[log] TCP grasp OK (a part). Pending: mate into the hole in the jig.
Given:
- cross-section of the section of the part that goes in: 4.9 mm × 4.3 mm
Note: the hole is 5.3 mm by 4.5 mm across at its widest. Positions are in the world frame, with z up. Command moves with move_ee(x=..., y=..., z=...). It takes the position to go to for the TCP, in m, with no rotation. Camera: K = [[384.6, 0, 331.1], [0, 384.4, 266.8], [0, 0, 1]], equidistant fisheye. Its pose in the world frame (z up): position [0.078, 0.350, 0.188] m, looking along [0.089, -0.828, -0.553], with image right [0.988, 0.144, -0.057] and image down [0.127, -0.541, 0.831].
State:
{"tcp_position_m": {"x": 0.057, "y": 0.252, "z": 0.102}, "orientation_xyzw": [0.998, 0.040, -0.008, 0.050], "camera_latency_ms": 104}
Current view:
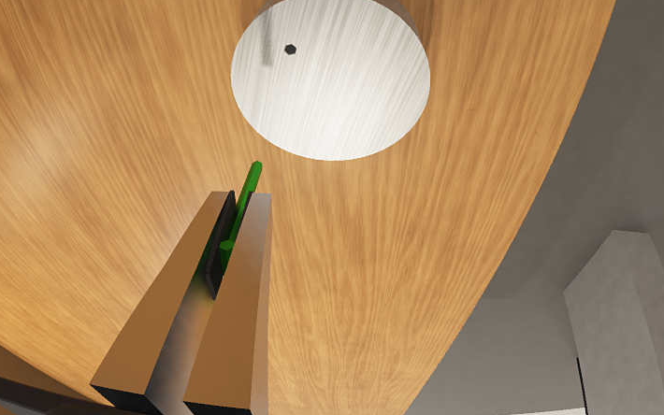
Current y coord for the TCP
0.252
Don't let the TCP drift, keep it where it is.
move_ee(x=0.057, y=0.252, z=0.102)
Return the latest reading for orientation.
[0.998, 0.040, -0.008, 0.050]
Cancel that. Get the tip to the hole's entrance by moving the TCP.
move_ee(x=0.063, y=0.288, z=0.064)
